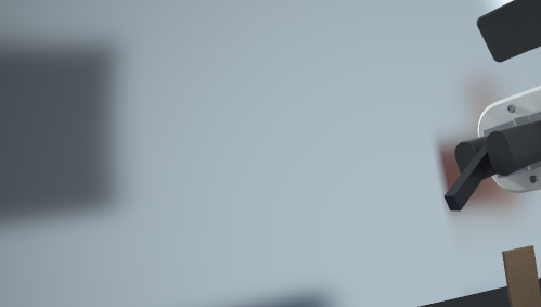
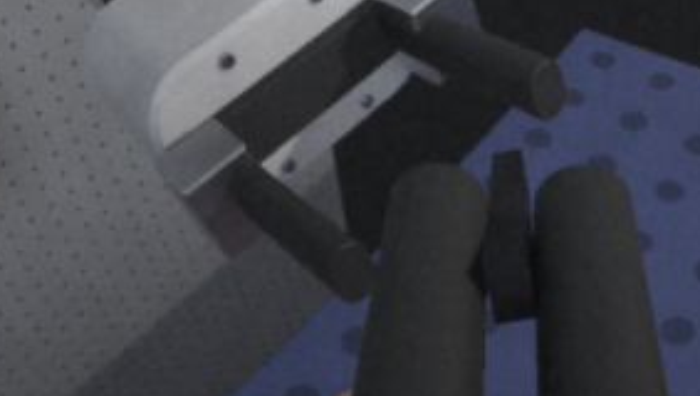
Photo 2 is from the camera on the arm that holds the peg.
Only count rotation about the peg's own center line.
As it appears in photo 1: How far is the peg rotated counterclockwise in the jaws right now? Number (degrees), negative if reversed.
-11
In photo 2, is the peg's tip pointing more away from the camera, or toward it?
away
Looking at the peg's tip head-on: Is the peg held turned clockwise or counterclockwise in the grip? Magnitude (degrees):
11° clockwise
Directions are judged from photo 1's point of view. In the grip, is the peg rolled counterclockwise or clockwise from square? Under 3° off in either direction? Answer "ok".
clockwise
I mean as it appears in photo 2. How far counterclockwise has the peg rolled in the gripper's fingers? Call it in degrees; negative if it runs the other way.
11
